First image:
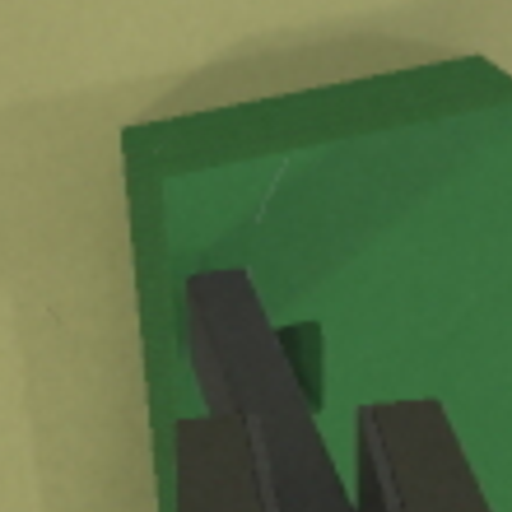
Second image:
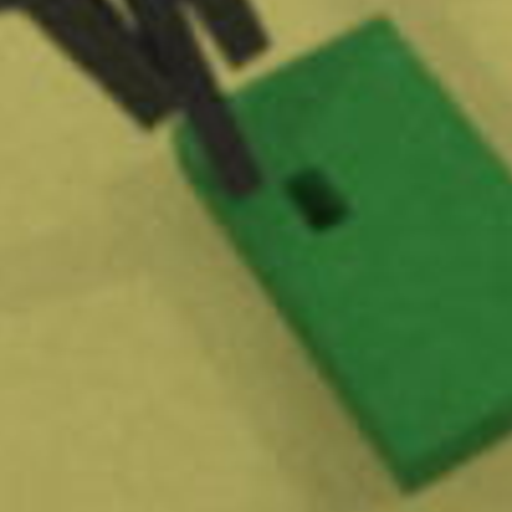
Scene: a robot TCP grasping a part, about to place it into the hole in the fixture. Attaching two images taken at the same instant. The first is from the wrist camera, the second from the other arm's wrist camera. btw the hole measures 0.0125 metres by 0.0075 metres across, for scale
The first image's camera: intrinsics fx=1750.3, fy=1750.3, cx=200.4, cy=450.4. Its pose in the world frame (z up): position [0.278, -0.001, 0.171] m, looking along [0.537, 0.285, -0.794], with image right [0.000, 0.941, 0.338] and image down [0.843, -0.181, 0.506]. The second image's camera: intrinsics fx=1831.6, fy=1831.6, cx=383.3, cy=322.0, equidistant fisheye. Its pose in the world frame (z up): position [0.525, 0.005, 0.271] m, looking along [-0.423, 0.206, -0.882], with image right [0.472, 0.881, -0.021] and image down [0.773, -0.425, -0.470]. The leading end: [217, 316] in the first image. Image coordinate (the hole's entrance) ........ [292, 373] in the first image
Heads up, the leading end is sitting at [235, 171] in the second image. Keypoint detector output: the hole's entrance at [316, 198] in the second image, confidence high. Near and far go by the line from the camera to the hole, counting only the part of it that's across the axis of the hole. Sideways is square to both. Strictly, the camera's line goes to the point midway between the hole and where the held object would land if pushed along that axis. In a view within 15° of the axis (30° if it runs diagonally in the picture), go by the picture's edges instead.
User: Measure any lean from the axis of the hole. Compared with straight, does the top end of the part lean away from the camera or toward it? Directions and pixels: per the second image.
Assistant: toward

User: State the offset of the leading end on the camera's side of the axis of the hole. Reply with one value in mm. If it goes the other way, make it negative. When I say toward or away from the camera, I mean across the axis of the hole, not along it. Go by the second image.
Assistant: -6.1

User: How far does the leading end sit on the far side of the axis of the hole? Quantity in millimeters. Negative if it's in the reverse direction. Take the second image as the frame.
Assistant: 6.1

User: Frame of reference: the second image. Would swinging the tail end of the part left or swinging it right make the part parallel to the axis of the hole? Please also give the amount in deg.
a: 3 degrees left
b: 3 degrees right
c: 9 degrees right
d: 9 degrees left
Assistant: c

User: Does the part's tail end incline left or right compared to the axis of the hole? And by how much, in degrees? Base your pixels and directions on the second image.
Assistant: Left, 9 degrees
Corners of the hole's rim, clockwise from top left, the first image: [258, 332], [321, 317], [325, 412], [264, 427]
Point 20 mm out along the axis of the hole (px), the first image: [366, 464]
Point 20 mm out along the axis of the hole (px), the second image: [309, 131]
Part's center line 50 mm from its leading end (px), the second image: [154, 9]
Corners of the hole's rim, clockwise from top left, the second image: [277, 182], [316, 161], [355, 215], [316, 236]
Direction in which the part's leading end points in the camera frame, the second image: [0.16, 0.39, 0.91]
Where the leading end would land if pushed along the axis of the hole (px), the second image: [236, 178]
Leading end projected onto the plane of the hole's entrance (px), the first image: [210, 307]

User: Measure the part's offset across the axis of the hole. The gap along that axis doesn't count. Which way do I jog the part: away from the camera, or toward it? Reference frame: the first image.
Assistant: away
